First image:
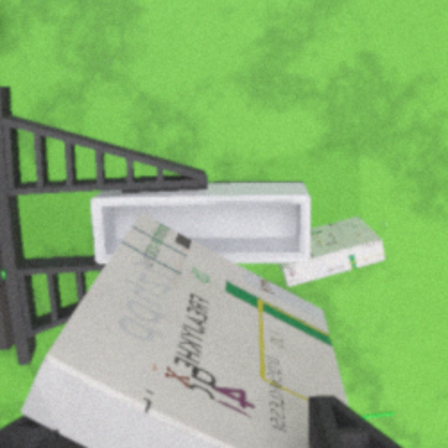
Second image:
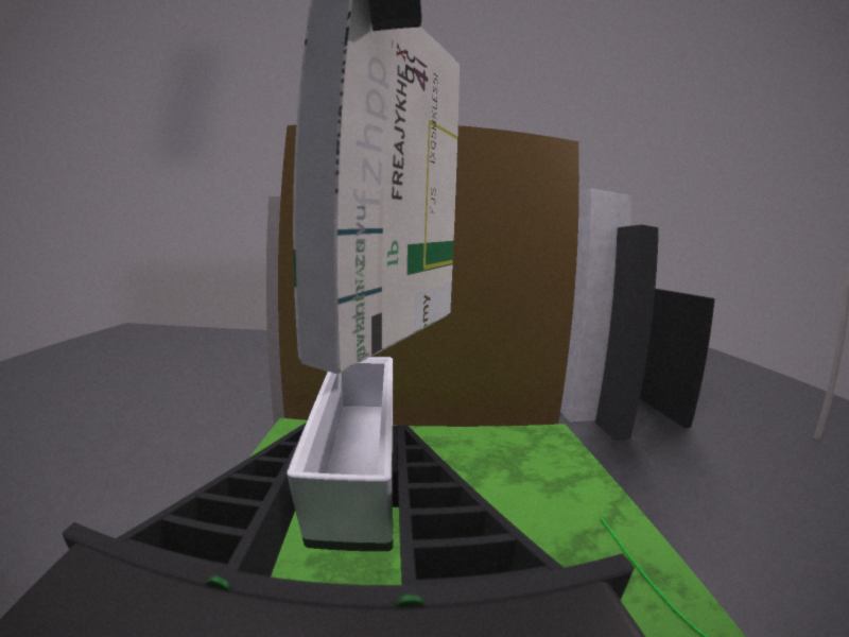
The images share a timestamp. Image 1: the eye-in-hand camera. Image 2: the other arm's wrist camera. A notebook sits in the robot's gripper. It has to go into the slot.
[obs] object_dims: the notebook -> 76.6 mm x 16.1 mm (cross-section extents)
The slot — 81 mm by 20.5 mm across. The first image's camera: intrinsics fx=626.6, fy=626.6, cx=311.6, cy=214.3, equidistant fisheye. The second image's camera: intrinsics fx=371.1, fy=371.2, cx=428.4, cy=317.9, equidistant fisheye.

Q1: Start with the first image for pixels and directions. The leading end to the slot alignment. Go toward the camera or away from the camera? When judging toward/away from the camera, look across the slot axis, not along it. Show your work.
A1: The first image: leading end at (223, 279), slot at (200, 230)
The second image: leading end at (389, 334), slot at (353, 400)
Let g be the gap along the axis, d the offset away from the first image's camera, and s the offset to the right in the first image
s ≈ 12.7 mm
In the first image it looks 14.9 mm out along the axis: 0.28 g + 0.95 d - 0.08 s = 14.9
In the second image it looks 23.3 mm out along the axis: 0.89 g - 0.16 d + 0.44 s = 23.3
Solving: g = 21.8 mm, d = 10.3 mm
Final answer: Toward
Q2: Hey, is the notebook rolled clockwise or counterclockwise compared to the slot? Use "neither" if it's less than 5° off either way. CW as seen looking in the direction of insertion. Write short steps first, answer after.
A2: Across its leading end, its midline runs from (133, 230) to (310, 324)
Matched to the slot, that would run from (123, 279) to (324, 277)
So it's rolled about 31° clockwise
Final answer: Clockwise
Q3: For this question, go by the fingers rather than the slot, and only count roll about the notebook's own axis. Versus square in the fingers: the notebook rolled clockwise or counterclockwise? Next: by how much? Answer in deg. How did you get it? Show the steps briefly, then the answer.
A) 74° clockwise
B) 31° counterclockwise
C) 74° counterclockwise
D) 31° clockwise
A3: Across its leading end, its midline runs from (133, 230) to (310, 324)
Square in the fingers, that would run from (123, 279) to (324, 277)
So it's rolled about 31° clockwise
Final answer: D
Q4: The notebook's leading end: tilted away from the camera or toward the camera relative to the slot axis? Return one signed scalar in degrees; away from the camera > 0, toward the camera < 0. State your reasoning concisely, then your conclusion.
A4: If it were straight, the notebook would be seen about 20° from end-on
It's seen about 20° from end-on
Its back end leans 20 - 20 = 0°
Final answer: 0
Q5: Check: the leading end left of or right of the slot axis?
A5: Right
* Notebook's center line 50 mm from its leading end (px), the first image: (216, 337)
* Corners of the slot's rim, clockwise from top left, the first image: (100, 206), (301, 204), (300, 253), (103, 255)
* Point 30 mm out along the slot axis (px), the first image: (193, 253)
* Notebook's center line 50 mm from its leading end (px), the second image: (391, 194)
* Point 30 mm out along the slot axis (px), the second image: (350, 320)
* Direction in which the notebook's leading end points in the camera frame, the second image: [-0.04, 0.97, 0.26]
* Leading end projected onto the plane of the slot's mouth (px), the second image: (389, 388)
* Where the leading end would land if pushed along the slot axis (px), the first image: (225, 260)
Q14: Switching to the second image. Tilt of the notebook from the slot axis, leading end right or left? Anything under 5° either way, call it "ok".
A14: ok
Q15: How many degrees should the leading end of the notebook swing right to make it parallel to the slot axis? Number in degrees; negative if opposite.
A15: 0
